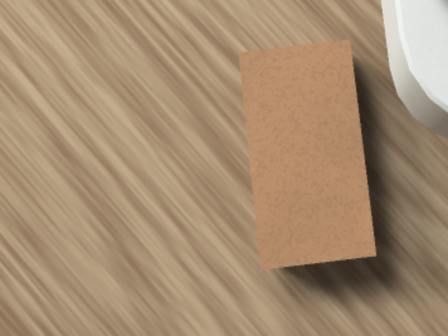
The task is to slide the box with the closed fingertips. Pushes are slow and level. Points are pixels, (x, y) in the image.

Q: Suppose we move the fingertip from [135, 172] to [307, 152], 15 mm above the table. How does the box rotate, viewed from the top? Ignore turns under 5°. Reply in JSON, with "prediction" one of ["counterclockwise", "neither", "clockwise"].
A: {"prediction": "neither"}
